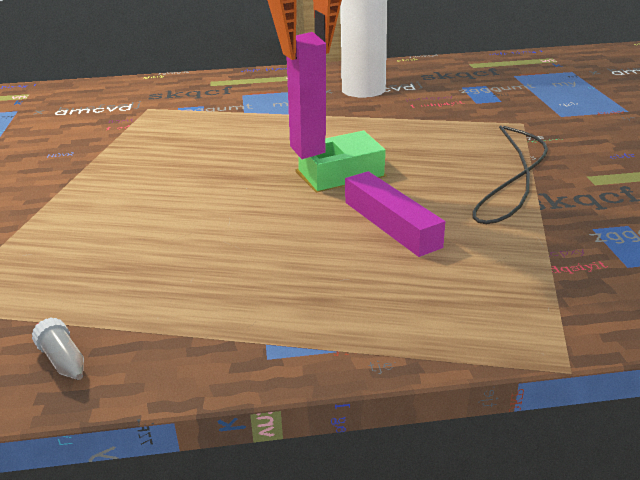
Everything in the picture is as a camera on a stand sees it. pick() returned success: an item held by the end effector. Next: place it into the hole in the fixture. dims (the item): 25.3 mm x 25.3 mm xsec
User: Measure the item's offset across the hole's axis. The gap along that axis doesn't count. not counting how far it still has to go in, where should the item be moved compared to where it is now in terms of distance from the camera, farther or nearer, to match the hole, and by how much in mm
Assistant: farther, 7 mm
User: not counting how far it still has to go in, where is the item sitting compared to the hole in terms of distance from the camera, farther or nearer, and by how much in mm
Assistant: nearer, 7 mm
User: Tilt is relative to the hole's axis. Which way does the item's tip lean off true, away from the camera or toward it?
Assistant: Away
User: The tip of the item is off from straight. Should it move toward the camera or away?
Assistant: toward
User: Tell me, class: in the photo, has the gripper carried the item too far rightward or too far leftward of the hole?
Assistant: It has carried it too far leftward.
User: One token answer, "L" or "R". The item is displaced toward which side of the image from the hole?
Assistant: L
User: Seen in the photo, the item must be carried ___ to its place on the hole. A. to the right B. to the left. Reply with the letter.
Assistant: A
